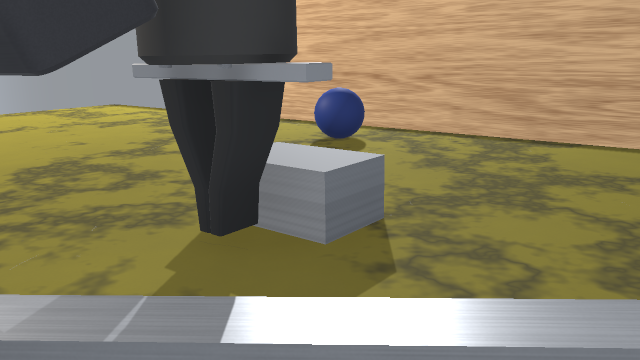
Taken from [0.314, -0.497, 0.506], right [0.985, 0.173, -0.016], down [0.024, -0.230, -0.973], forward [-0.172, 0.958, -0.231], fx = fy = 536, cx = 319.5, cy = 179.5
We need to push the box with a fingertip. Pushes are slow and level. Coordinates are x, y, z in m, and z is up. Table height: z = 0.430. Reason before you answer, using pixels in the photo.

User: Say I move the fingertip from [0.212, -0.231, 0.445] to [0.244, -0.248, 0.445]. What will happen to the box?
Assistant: Center of mass: [298, 186]
Path: [220, 172] to [268, 181]
Looking along the push, its line passes 0.001 m left of the center of mass.
That leaves almost no lever to turn it.
Answer: It slides along with almost no turn.
